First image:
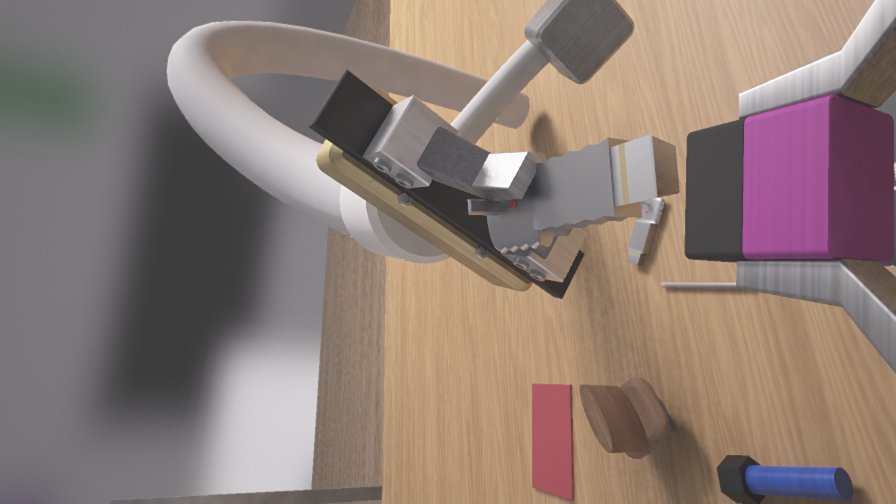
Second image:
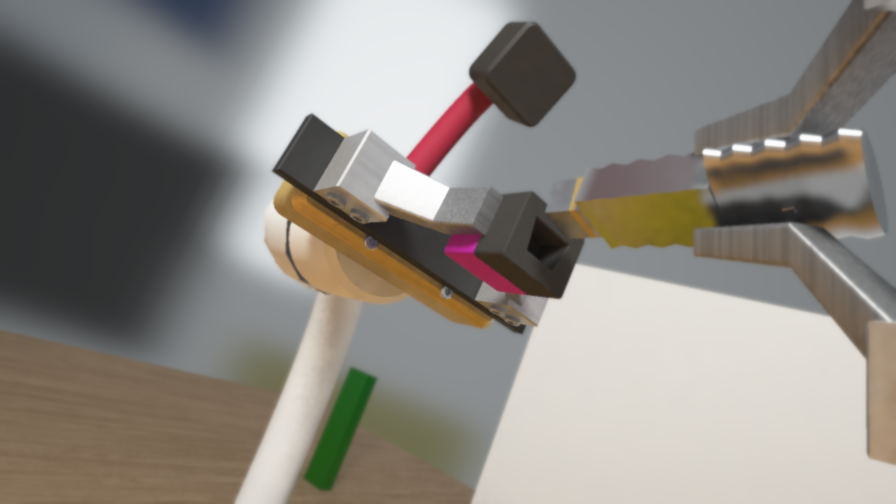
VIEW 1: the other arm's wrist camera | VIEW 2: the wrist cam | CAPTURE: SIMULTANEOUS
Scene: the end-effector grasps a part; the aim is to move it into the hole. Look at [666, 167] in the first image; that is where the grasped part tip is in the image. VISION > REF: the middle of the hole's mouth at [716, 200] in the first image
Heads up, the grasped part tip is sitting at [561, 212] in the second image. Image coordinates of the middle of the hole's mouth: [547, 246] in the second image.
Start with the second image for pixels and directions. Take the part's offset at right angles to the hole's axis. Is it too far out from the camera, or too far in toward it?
Too far in toward the camera, 3.1 mm.
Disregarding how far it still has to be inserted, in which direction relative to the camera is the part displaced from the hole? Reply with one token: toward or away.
toward
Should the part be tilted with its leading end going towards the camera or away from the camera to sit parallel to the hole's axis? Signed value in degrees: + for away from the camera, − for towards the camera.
+6.3
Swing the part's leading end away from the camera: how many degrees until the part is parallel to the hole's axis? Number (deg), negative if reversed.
+6.3
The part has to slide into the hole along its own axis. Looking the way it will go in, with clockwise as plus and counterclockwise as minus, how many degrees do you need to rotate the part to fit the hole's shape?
-4.1°
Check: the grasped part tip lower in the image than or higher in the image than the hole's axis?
Higher
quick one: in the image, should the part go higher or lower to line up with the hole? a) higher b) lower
b
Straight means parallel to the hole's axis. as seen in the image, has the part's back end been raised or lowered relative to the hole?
it's been raised.
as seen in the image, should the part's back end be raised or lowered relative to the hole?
it should be lowered.
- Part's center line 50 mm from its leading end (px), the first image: [509, 208]
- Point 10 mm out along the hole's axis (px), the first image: [672, 205]
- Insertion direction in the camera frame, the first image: [0.45, -0.02, -0.89]
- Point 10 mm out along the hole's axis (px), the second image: [579, 247]
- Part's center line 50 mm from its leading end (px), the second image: [824, 189]
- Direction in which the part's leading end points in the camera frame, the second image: [-0.66, 0.01, 0.75]
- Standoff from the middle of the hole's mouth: 7.4 mm
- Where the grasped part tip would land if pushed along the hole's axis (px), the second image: [538, 213]
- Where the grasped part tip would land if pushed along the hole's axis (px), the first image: [699, 160]
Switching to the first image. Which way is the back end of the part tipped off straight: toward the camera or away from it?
The back end is tipped toward the camera.
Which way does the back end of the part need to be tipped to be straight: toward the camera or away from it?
The back end needs to be tipped away from the camera.
